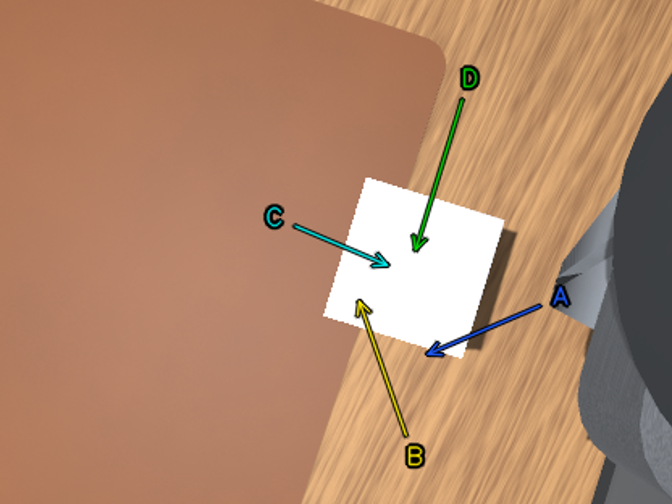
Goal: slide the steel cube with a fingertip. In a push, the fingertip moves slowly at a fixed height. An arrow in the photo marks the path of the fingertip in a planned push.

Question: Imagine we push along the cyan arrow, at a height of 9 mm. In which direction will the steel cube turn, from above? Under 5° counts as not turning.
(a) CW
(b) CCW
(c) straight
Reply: c
